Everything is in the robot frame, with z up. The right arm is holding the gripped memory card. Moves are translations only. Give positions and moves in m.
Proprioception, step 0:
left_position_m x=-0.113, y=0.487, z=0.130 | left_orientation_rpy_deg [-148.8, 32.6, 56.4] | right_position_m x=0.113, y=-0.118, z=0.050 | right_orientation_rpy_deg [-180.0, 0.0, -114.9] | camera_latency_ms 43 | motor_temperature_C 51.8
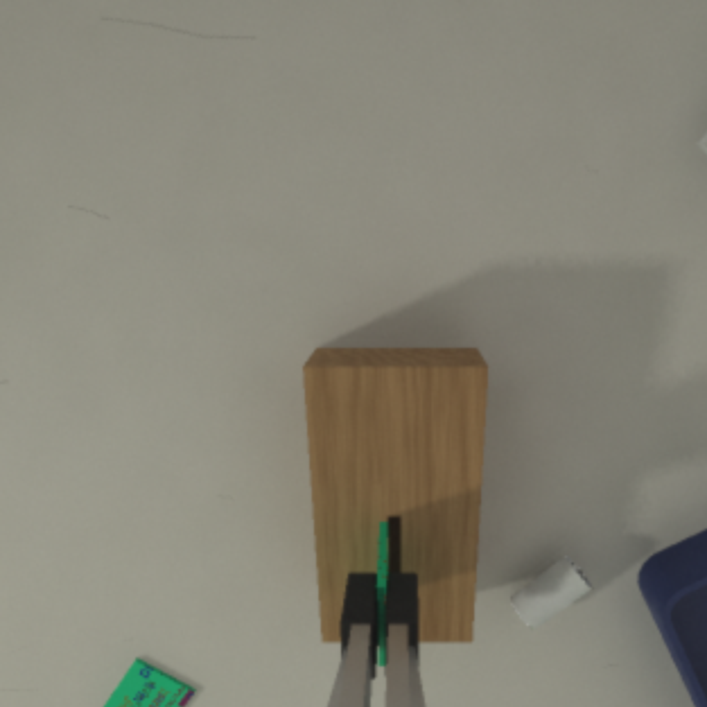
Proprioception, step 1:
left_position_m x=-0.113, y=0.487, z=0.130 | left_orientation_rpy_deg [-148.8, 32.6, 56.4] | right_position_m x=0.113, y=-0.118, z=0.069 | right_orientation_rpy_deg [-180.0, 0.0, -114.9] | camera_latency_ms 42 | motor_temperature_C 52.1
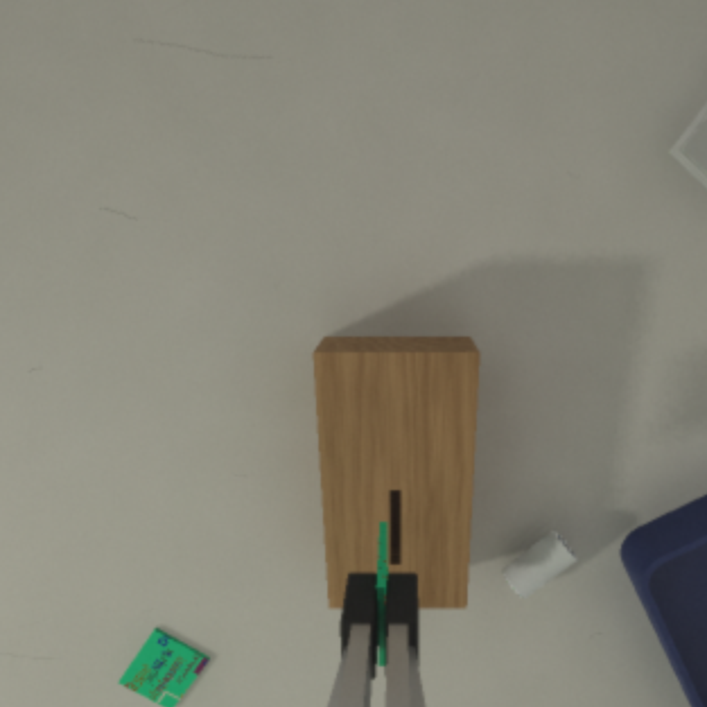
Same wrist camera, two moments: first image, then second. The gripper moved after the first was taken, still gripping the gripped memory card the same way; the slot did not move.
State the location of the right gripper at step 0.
x=0.113, y=-0.118, z=0.050
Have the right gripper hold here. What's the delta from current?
x=0.000, y=0.000, z=0.000
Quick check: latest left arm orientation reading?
[-148.8, 32.6, 56.4]
